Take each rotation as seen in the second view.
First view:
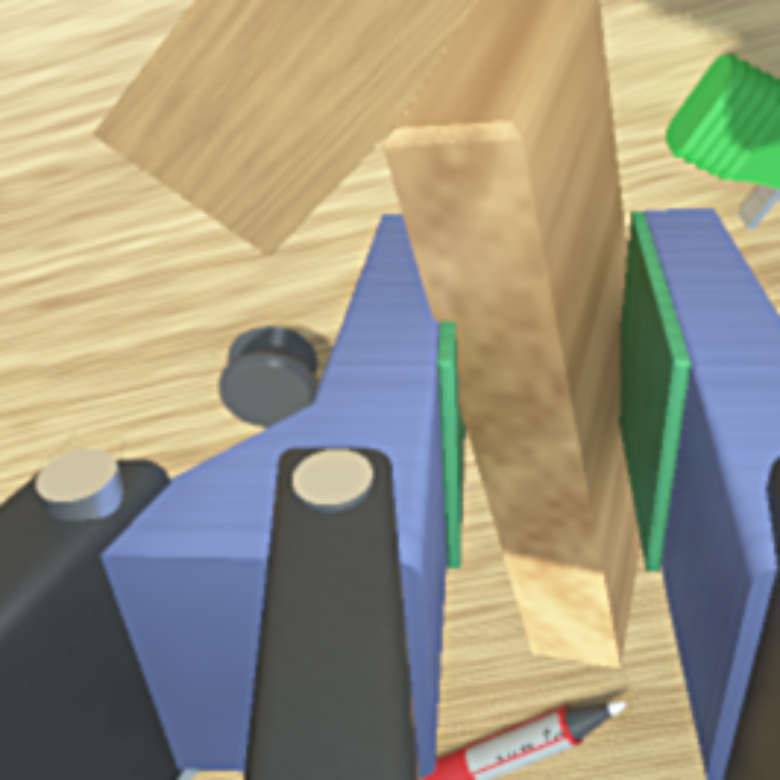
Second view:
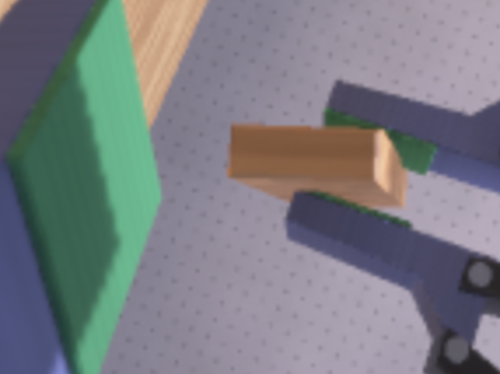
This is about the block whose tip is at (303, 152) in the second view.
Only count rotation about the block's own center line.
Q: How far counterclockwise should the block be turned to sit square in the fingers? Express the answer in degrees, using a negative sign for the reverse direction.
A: -14.8
